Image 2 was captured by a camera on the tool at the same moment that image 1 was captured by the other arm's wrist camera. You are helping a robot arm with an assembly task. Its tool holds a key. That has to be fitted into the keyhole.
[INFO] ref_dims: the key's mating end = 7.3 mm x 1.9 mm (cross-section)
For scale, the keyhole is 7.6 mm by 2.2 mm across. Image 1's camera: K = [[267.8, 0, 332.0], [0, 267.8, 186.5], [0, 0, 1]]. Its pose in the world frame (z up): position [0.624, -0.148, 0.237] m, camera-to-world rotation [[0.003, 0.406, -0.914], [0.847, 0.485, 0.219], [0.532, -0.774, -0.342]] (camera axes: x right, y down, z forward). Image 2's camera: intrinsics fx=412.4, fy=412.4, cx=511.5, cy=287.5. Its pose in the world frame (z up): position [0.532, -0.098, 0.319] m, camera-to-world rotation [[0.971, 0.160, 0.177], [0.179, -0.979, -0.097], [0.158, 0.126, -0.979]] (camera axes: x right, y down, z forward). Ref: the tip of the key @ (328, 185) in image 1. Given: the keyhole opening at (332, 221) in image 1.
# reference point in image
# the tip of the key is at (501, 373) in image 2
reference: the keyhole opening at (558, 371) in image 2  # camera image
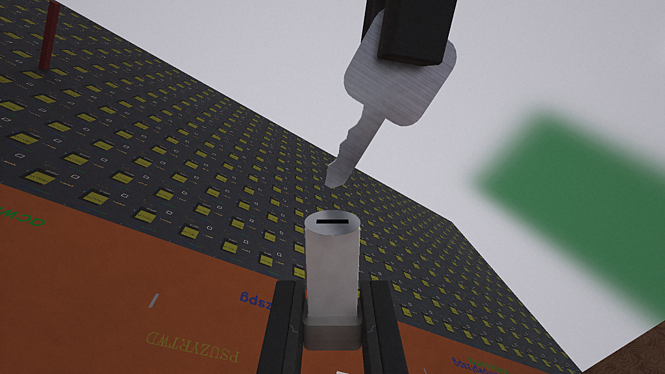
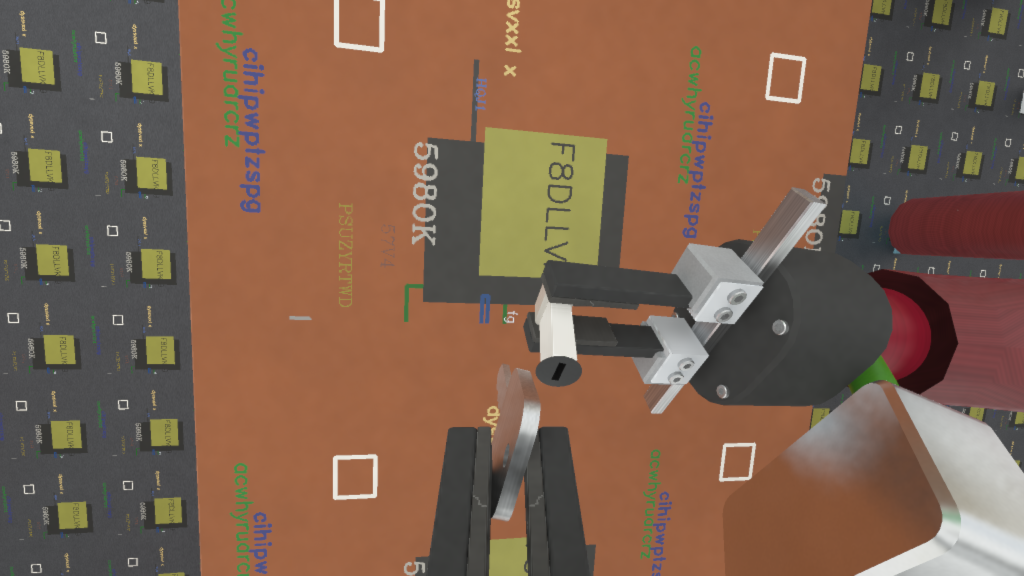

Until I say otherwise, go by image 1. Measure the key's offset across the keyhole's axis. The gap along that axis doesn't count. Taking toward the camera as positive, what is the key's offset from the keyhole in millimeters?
-16.3 mm
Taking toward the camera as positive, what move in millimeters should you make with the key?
16.3 mm
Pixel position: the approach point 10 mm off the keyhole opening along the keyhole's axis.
(332, 181)
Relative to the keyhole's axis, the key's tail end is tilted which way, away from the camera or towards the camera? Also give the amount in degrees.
0 deg
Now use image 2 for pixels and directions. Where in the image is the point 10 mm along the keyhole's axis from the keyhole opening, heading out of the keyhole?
(560, 400)
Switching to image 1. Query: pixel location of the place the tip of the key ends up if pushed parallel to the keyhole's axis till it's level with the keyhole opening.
(328, 196)
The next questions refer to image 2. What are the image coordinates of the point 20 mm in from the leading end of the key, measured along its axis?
(506, 403)
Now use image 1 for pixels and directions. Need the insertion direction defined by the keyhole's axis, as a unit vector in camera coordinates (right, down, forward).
[0.00, 0.94, 0.33]
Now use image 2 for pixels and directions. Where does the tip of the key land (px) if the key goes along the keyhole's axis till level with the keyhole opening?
(502, 363)
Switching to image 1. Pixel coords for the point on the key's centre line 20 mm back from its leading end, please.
(364, 124)
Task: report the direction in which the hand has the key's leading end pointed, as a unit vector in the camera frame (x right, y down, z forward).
[-0.50, 0.82, 0.28]
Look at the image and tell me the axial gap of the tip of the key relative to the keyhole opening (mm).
3.4
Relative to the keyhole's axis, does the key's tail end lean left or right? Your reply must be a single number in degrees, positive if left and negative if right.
-30
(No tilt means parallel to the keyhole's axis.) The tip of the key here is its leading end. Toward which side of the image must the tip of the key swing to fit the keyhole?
Right
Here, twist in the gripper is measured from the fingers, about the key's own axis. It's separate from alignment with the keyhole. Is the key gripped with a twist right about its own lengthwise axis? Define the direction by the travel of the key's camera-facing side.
no
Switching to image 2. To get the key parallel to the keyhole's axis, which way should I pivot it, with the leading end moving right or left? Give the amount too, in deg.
7 deg right
